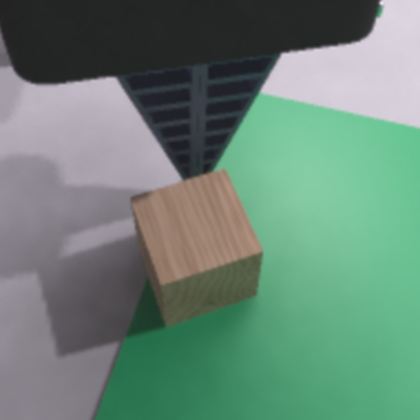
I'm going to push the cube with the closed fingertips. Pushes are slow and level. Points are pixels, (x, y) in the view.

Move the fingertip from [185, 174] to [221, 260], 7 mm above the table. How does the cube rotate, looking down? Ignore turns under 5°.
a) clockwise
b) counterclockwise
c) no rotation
a

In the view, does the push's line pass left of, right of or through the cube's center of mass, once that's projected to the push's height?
Right of it

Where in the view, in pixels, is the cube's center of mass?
[195, 248]
